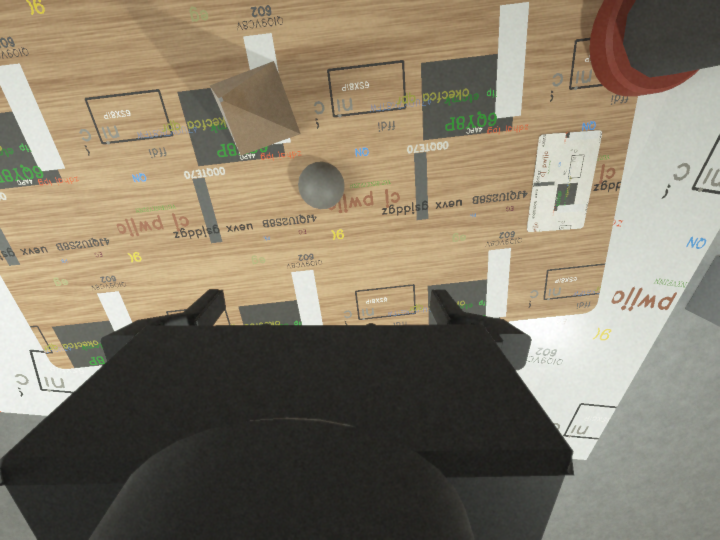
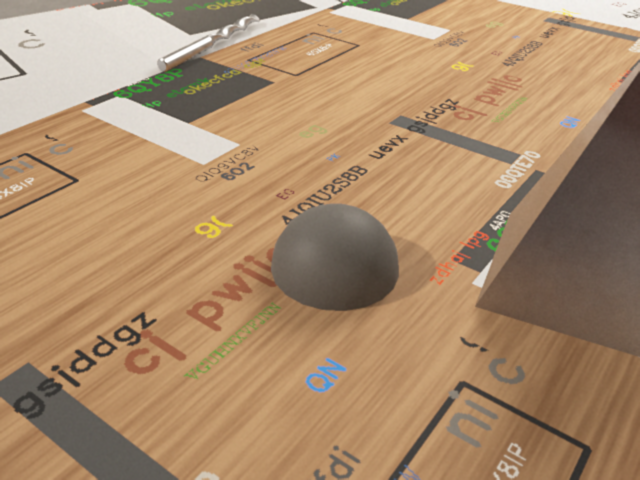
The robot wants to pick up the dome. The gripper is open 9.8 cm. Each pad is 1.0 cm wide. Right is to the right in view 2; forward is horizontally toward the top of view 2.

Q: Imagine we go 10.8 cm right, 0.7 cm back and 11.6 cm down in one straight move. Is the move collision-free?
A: Yes
